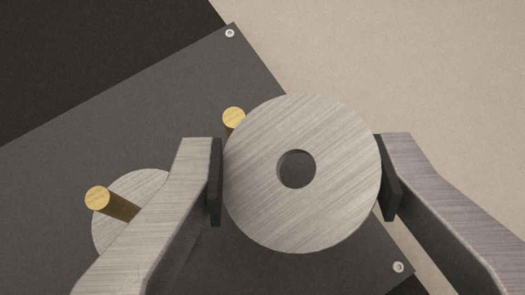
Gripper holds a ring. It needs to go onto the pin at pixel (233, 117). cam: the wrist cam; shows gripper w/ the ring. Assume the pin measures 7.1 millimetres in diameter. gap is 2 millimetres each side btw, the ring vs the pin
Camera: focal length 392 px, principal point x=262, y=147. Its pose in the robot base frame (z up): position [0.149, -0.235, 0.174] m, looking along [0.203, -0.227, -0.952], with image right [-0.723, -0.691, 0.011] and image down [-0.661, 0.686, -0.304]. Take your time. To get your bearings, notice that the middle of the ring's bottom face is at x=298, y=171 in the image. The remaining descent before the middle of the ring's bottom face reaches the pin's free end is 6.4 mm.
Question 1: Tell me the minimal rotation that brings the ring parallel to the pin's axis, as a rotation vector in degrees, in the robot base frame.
[12, -11, 0]

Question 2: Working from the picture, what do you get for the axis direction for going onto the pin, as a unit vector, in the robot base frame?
[0.00, 0.00, -1.00]

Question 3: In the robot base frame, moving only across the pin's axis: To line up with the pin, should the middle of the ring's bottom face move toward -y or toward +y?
-y

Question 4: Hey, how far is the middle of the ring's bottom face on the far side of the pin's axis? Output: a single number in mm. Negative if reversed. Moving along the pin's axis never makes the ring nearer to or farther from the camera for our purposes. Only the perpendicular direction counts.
-18.0

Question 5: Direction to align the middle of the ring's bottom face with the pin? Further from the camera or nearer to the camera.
Further

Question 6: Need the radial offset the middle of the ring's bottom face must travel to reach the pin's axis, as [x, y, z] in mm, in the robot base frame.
[26.8, -0.7, 0.0]

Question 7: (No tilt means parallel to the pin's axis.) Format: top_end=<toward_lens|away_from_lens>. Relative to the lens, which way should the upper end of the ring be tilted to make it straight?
top_end=away_from_lens

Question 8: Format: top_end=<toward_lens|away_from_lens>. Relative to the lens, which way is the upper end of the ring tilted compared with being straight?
top_end=toward_lens
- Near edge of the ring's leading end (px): x=297, y=253
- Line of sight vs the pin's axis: 22°
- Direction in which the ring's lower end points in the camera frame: [0.28, 0.27, 0.92]
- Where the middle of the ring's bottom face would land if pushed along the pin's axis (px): x=296, y=177
